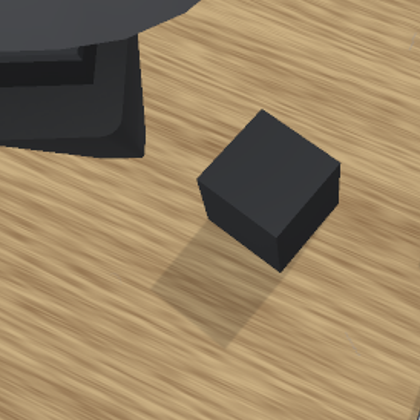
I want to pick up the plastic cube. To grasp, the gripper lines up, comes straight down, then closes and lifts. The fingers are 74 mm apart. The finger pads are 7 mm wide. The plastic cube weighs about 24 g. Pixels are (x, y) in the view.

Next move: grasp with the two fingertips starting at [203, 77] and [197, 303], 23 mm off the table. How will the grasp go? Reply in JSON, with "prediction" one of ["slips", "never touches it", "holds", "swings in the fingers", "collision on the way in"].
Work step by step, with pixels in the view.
Way in: clear.
The fingers overlap it by 7 mm from their tips.
They meet a corner or a slope.
That's too steep for friction to hold.
Answer: {"prediction": "slips"}
